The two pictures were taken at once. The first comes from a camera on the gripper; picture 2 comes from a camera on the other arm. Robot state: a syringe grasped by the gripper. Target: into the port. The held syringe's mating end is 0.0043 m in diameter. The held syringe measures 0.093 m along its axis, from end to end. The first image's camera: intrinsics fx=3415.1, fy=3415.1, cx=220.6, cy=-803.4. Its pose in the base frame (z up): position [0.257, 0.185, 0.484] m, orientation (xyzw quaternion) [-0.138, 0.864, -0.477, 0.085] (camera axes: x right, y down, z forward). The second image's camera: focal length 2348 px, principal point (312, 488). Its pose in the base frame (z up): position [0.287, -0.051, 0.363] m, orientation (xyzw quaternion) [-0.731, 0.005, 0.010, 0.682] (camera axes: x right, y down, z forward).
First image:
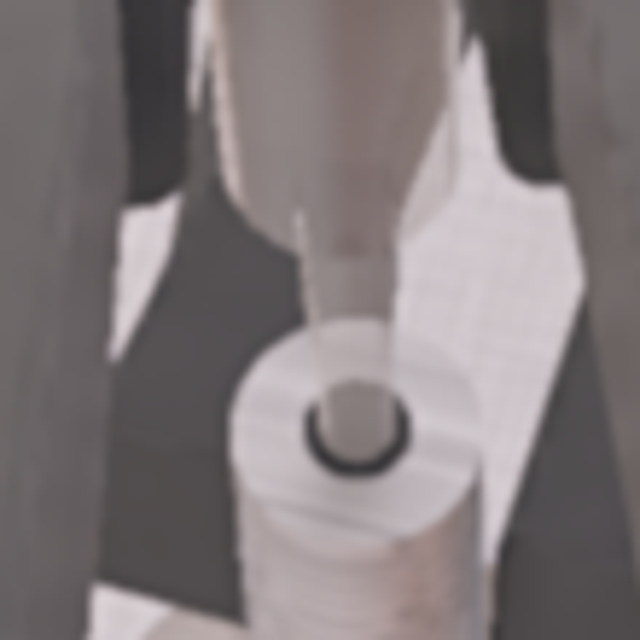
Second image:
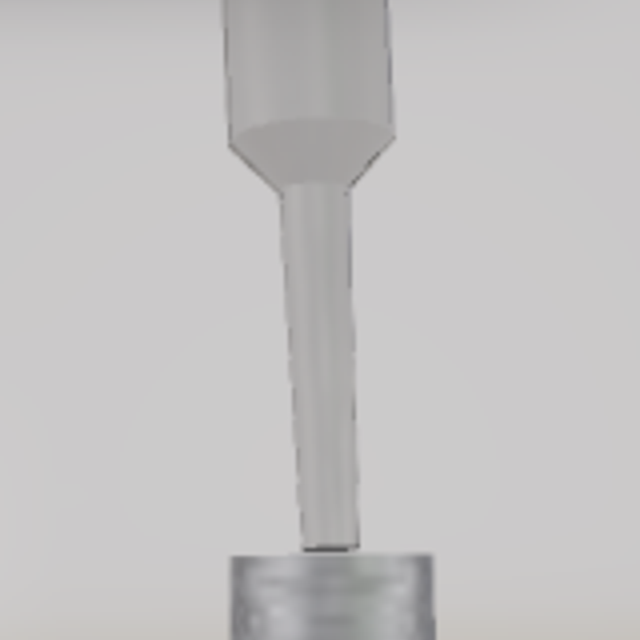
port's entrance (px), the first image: (357, 429)
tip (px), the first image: (357, 426)
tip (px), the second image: (331, 549)
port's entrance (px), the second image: (331, 554)
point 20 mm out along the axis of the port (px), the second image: (326, 210)
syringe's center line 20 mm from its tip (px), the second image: (315, 212)
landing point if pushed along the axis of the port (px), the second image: (331, 554)
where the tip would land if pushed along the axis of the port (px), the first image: (357, 430)
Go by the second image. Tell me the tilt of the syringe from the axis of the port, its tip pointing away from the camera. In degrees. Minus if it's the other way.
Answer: -6
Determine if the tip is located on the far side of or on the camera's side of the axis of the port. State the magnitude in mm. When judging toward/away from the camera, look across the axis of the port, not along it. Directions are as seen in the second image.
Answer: 0.1 mm to the far side
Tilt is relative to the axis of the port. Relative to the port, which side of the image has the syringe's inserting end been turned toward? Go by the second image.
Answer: Right
